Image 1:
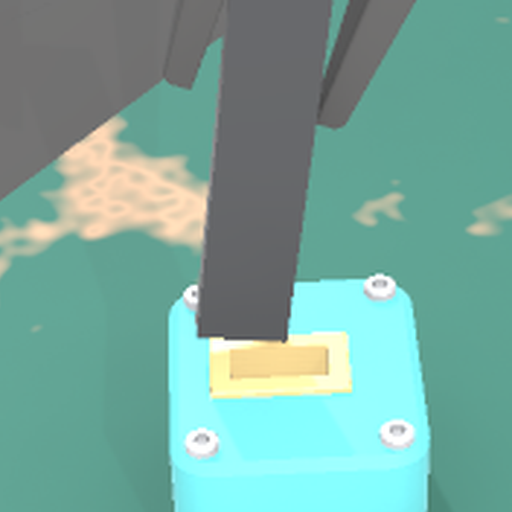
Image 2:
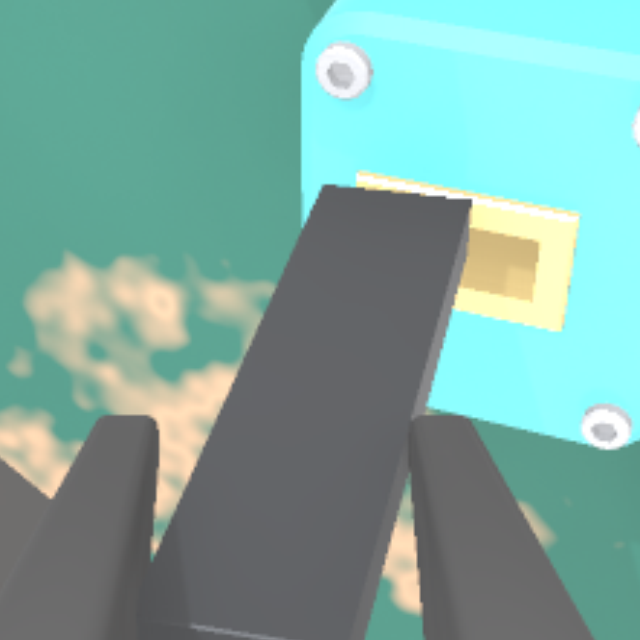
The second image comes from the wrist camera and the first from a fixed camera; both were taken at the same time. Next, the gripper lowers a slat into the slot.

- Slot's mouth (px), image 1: (279, 361)
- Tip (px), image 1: (240, 330)
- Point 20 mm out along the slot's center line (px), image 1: (276, 268)
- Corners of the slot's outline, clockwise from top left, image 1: (229, 349), (327, 344), (330, 374), (230, 379)
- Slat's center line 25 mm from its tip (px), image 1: (255, 202)
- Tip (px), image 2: (395, 218)
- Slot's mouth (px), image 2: (458, 256)
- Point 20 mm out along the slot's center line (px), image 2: (402, 369)
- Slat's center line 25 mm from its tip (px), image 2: (349, 348)
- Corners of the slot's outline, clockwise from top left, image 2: (384, 210), (540, 241), (532, 302), (382, 270)
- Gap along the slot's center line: 3.0 mm
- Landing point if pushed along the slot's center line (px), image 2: (404, 203)
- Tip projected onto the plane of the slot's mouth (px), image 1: (241, 343)
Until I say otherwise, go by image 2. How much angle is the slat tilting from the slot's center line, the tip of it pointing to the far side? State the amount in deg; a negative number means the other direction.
8
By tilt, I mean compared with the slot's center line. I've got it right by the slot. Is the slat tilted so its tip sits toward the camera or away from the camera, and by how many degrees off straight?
Tip away from the camera, 8°
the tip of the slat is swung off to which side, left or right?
left
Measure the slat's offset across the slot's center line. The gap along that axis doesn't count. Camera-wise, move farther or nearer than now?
Farther
